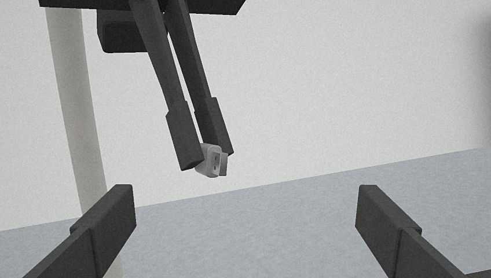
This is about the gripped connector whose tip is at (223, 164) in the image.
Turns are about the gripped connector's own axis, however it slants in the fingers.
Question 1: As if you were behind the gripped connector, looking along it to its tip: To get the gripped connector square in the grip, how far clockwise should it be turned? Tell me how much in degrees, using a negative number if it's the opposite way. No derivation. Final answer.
13
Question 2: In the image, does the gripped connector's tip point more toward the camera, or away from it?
Toward
